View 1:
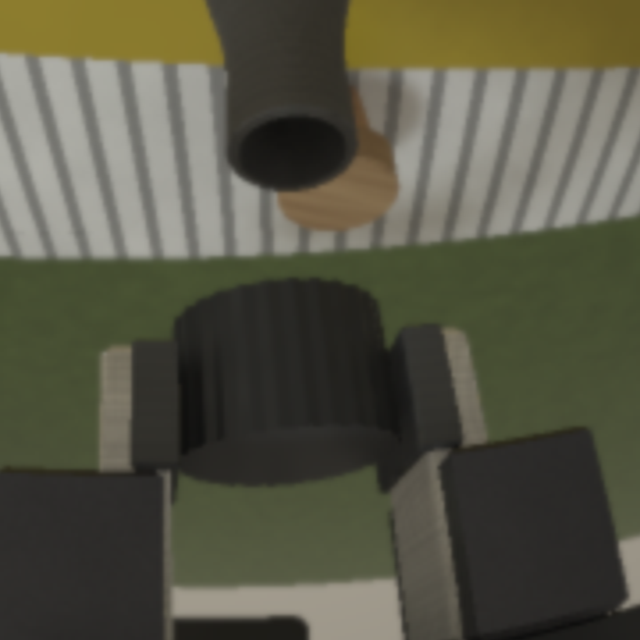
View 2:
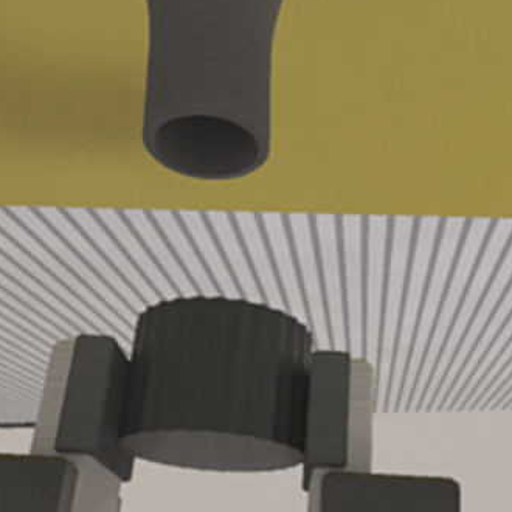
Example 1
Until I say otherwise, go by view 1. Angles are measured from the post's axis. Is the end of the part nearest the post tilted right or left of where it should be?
left
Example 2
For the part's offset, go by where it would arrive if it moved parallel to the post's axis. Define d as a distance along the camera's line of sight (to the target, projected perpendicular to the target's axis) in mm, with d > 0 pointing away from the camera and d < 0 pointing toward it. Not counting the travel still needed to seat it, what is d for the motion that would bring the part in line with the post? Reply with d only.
2.6
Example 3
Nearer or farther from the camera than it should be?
nearer
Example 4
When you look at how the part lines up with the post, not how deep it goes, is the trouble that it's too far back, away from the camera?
No
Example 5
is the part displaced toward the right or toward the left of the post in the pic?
toward the left
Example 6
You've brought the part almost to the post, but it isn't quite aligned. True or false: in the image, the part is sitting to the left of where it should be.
True
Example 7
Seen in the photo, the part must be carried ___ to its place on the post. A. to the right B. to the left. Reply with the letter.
A
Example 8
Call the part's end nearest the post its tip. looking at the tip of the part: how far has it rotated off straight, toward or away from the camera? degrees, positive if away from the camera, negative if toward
-5°
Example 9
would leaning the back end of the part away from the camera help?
no
